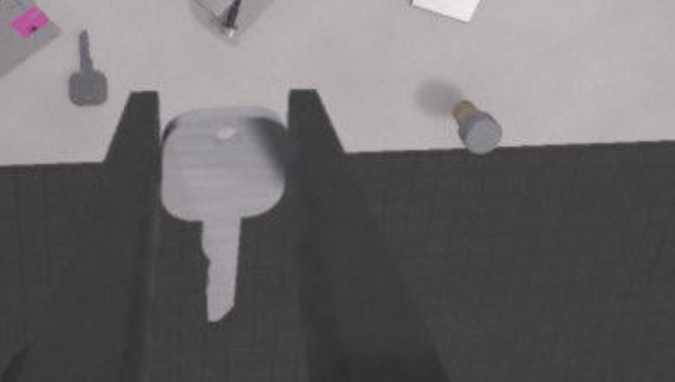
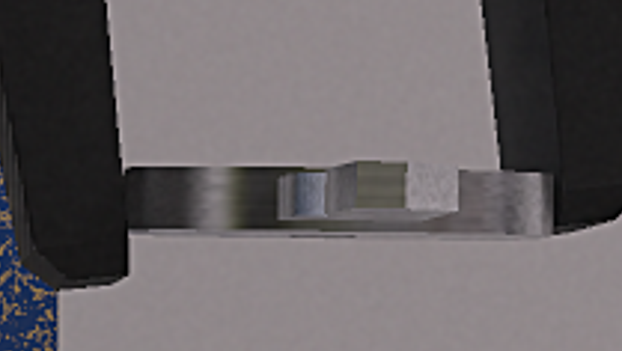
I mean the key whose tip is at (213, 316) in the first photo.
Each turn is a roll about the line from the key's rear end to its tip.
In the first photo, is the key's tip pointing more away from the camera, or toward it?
away
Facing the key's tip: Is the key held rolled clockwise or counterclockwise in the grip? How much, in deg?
clockwise, 7.3°
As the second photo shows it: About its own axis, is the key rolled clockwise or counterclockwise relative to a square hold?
clockwise
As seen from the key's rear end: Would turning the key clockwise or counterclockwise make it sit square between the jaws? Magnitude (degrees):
clockwise, 7.3°
